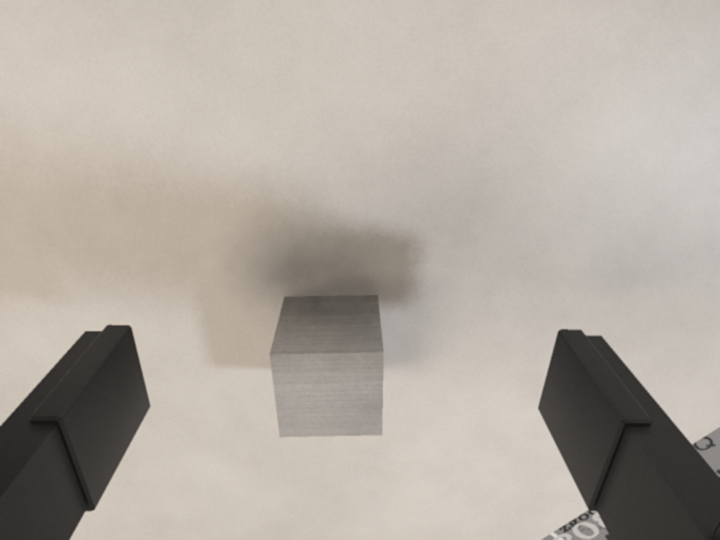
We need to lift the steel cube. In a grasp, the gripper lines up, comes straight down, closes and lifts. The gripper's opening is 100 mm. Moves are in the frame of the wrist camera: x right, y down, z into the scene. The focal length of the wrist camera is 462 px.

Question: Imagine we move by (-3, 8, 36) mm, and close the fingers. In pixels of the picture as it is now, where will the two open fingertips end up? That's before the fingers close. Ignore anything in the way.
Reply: (184, 367) and (491, 369)

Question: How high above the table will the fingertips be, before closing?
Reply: 15 mm

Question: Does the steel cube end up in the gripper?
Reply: Yes.

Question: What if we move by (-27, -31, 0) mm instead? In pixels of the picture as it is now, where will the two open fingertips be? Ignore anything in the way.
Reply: (32, 240) and (439, 246)
